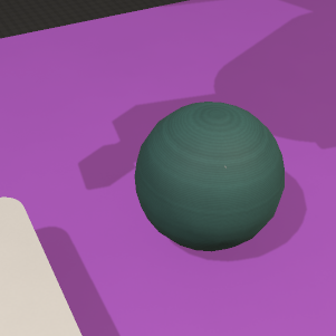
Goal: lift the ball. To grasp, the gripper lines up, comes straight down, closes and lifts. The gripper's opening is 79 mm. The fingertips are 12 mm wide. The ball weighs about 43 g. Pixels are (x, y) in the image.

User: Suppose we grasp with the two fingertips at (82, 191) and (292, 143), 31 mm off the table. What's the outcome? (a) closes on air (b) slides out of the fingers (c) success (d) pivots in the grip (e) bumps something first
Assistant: c
